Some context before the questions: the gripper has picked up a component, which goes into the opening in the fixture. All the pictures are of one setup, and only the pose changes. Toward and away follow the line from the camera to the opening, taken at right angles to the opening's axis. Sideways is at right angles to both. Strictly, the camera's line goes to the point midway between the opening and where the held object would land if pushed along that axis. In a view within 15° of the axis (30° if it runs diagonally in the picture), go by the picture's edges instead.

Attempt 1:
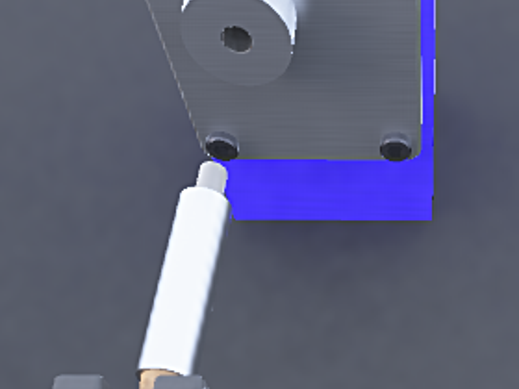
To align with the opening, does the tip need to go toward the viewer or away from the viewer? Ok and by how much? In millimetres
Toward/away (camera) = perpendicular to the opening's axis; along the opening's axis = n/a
toward, 3.7 mm
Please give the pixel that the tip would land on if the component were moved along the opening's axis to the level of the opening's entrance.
(232, 56)

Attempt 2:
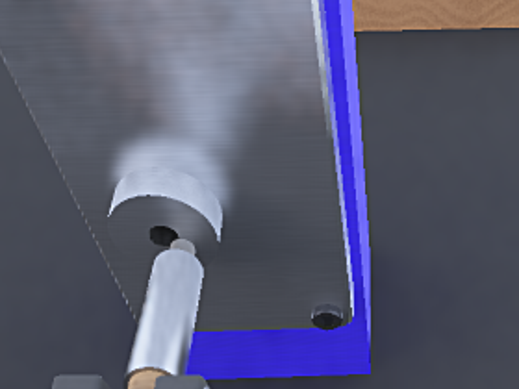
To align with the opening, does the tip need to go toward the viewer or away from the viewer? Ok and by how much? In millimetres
toward, 1.1 mm
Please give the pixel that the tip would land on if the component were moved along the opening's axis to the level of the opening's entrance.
(183, 246)

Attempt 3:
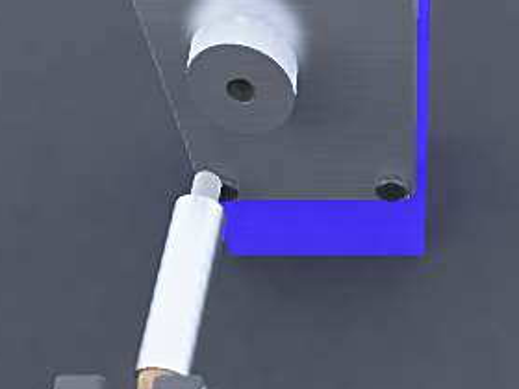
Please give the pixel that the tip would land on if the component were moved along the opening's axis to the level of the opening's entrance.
(221, 88)

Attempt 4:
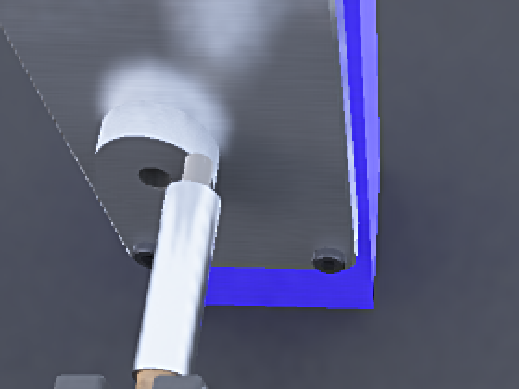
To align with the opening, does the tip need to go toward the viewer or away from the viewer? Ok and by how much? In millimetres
away, 7.4 mm
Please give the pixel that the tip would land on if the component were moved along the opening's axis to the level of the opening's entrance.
(200, 160)

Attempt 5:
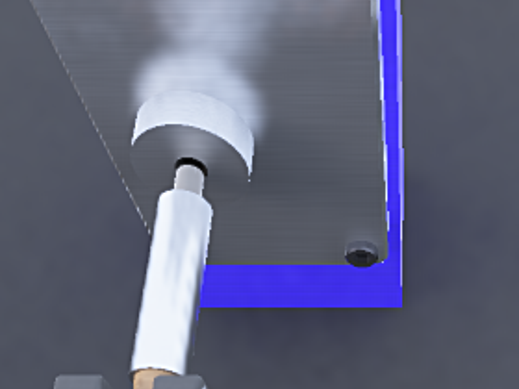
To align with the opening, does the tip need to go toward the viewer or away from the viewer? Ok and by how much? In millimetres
0.0 mm
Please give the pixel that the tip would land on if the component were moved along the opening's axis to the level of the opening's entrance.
(191, 169)

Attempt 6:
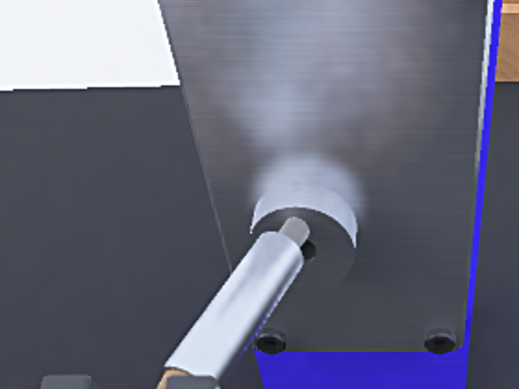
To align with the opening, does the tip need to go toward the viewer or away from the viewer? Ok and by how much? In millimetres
away, 5.8 mm
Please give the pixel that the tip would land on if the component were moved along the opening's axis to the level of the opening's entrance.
(298, 224)

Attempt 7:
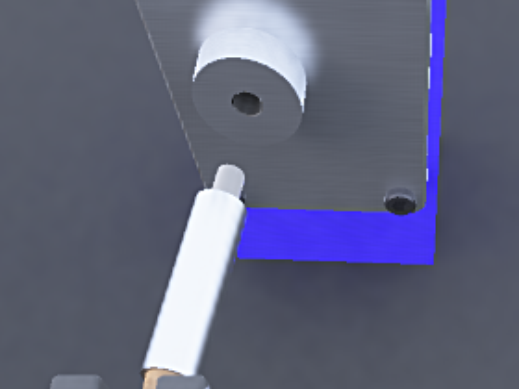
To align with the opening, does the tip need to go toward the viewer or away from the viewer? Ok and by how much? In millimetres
away, 1.6 mm
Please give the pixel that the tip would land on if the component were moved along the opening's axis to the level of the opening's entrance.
(245, 96)

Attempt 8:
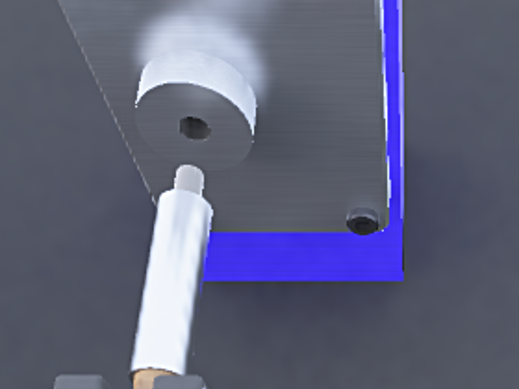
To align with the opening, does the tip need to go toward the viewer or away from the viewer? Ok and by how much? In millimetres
toward, 1.4 mm
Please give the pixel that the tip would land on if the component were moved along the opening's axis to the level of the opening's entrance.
(196, 136)
